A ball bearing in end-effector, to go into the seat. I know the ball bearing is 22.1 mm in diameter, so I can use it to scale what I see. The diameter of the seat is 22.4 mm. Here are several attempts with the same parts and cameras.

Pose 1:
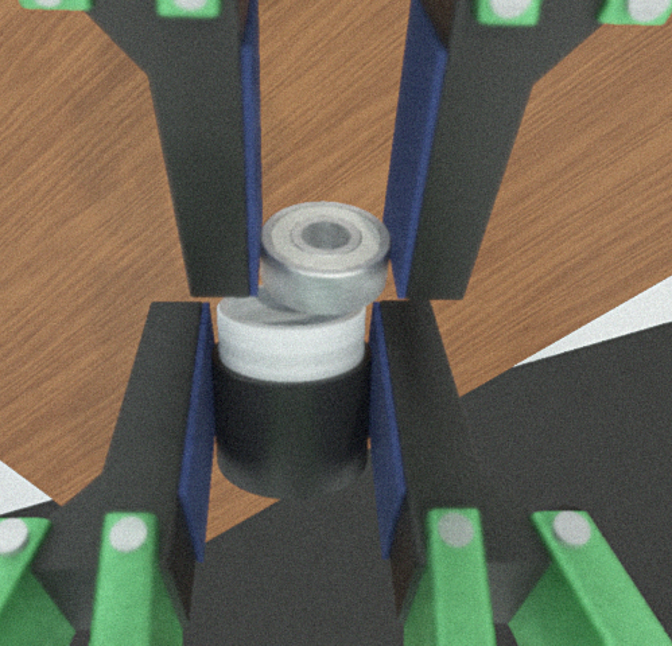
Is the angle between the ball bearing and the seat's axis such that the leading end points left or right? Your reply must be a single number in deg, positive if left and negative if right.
1.7
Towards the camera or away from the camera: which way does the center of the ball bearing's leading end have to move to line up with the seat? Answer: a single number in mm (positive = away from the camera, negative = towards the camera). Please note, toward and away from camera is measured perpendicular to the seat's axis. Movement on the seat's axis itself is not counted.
0
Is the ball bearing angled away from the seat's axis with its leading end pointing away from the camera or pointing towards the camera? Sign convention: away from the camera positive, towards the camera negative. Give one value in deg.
21.1
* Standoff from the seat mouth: 6 mm

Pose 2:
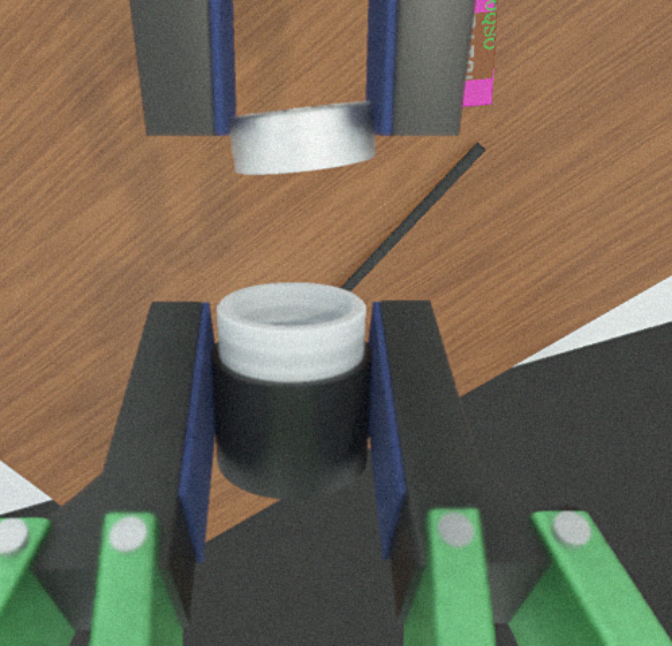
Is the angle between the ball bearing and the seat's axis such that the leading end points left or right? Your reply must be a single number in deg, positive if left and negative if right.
-6.5
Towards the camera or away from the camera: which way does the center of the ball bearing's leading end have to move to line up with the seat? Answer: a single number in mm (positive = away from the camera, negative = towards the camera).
5
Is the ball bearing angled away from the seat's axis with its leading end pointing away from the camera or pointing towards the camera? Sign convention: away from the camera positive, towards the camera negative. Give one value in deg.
-1.2
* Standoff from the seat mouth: 25 mm

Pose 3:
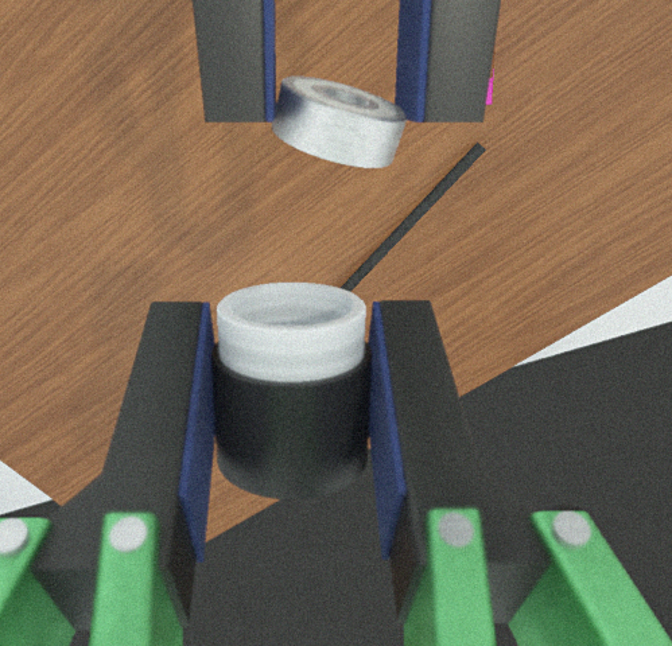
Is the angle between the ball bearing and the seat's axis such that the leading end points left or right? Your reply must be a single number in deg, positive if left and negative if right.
14.6
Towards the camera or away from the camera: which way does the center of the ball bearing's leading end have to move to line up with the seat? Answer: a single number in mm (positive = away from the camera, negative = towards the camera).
-8
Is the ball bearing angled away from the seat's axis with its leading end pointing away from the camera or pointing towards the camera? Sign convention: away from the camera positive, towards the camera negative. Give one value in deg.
10.7
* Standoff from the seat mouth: 27 mm

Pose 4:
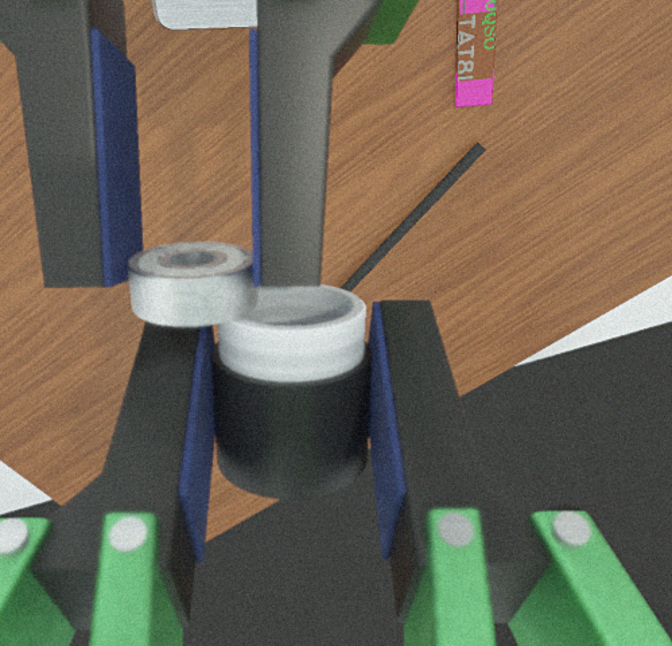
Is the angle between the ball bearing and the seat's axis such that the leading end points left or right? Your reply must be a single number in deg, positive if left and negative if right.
-0.2
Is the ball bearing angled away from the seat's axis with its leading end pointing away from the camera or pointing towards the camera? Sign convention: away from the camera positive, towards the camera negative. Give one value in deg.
2.3
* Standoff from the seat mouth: 1 mm
